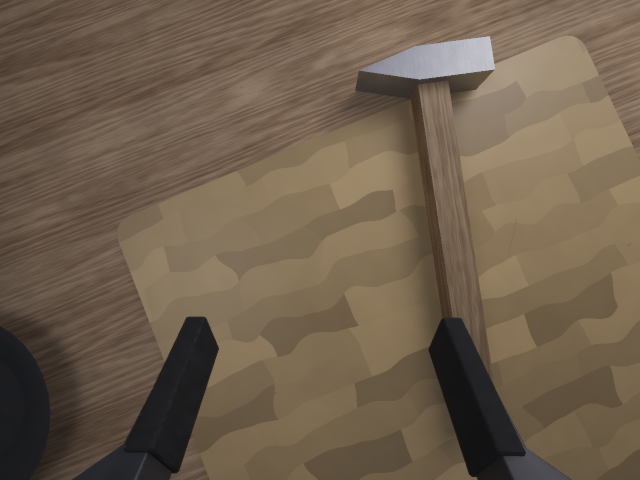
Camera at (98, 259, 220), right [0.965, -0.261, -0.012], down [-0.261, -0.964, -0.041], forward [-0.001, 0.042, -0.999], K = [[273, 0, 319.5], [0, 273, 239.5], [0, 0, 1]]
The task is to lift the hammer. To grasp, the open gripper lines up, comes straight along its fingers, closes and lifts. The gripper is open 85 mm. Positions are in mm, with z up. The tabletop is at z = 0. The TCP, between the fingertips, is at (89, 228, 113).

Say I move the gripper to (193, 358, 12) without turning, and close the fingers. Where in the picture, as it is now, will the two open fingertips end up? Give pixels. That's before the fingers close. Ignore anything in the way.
(353, 96) and (463, 96)

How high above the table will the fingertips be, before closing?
12 mm

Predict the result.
It's held firmly, and lifts cleanly.

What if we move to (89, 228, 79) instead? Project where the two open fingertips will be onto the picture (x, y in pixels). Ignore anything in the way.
(240, 313) and (406, 314)

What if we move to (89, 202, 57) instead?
(262, 348) and (407, 349)

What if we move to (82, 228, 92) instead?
(214, 324) and (399, 325)

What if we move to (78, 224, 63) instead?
(230, 319) and (380, 319)

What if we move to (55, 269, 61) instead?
(174, 254) and (320, 255)

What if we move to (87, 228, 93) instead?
(225, 321) and (410, 322)

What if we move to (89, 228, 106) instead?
(220, 329) and (427, 330)

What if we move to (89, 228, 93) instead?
(231, 320) and (415, 320)
